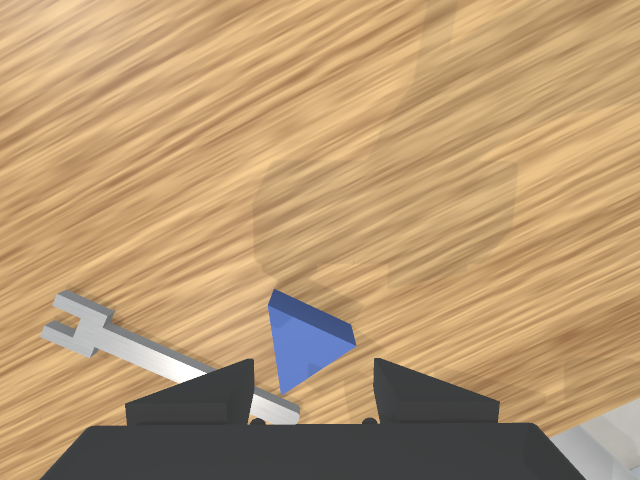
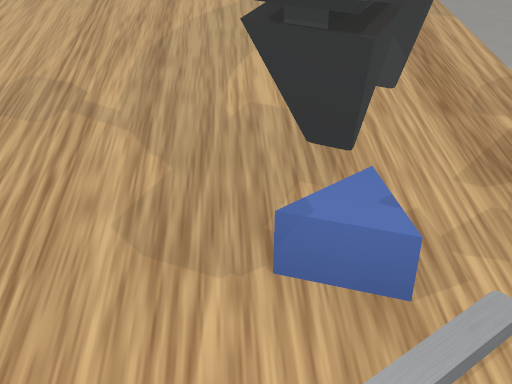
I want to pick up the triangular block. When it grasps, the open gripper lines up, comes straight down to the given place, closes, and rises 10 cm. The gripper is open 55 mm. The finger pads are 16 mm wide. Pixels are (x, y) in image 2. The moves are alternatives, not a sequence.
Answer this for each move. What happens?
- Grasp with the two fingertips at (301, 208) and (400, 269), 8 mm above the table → A finger hits the triangular block on the way in.
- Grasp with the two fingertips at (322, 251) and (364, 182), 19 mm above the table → It's held firmly, and lifts cleanly.
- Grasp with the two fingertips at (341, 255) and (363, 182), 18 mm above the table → It's held firmly, and lifts cleanly.
